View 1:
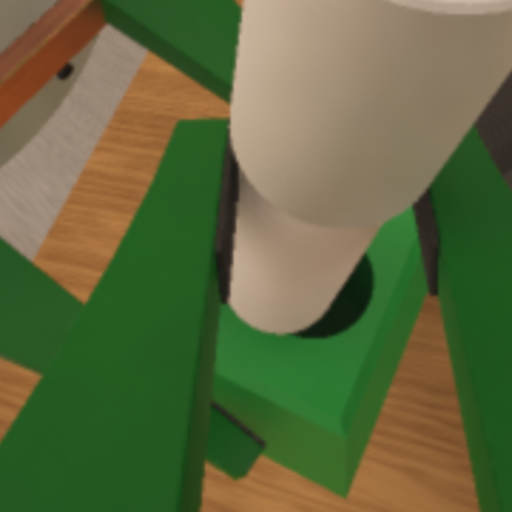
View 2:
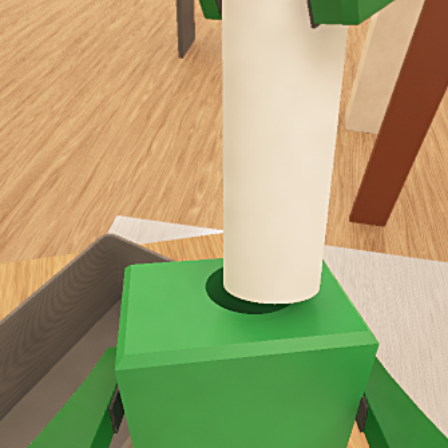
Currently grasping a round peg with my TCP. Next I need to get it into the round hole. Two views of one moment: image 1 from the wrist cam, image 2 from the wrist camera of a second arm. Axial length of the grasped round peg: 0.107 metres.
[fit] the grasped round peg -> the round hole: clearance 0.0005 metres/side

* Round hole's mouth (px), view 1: (314, 279)
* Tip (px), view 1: (279, 273)
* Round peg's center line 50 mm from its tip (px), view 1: (320, 168)
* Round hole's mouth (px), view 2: (251, 285)
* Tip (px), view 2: (271, 283)
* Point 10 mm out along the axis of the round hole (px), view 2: (253, 246)
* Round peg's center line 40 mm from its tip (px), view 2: (282, 65)
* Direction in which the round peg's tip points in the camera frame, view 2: [0.00, 0.90, 0.44]
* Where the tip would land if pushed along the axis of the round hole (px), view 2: (269, 297)
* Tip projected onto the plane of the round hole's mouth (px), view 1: (280, 281)

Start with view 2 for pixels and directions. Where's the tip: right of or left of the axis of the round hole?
Right

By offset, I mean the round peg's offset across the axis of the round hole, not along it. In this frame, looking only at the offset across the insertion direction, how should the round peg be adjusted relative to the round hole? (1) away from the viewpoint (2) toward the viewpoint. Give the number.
1

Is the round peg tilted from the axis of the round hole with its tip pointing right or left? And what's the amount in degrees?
Right, 1 degree

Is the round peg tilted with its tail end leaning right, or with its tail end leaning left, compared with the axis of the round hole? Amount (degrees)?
Left, 1 degree

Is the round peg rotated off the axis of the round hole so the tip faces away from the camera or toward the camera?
Toward
